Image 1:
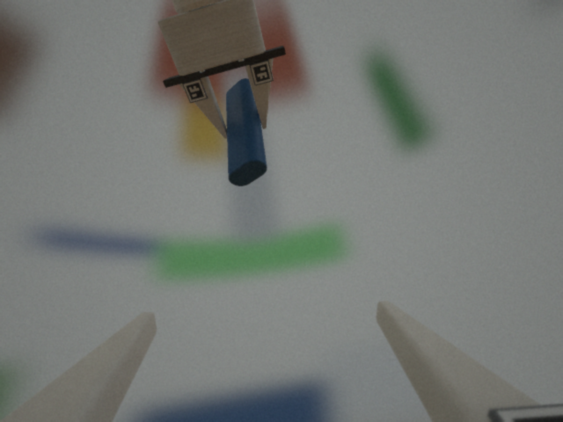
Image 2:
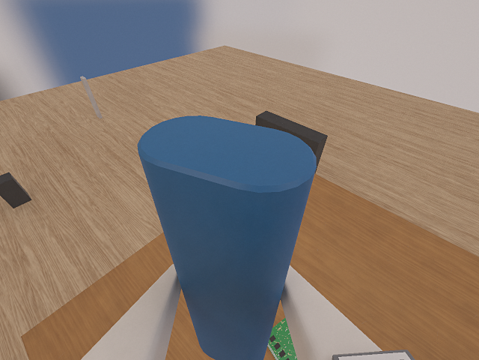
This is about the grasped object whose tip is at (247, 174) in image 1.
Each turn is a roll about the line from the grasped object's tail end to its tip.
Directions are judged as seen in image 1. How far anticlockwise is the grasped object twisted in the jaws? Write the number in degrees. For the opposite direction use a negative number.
26

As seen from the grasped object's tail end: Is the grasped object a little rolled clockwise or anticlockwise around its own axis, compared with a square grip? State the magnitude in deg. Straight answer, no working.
26° clockwise

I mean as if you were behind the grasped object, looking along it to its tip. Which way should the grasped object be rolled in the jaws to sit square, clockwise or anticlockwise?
anticlockwise

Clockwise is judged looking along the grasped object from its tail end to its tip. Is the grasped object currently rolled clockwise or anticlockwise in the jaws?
clockwise

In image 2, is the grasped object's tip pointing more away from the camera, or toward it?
away
